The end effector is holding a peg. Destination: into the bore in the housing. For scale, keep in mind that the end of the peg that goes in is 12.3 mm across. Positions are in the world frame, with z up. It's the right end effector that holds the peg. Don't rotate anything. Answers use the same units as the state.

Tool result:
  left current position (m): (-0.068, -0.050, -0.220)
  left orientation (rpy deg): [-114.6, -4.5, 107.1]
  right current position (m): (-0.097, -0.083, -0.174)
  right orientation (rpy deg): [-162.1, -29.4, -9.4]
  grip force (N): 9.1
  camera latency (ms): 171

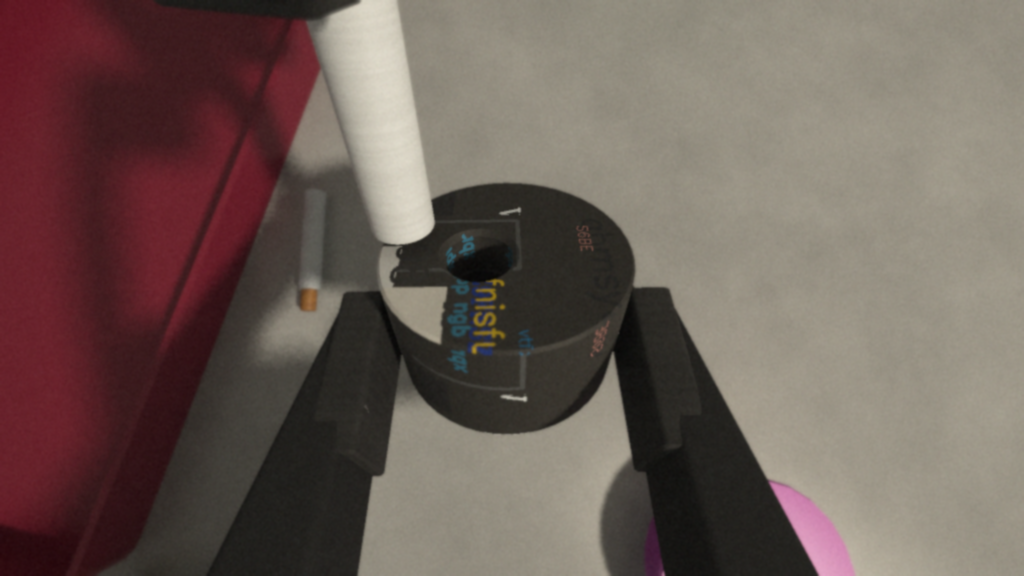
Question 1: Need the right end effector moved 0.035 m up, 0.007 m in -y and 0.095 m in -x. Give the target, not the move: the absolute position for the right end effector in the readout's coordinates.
(-0.192, -0.090, -0.139)
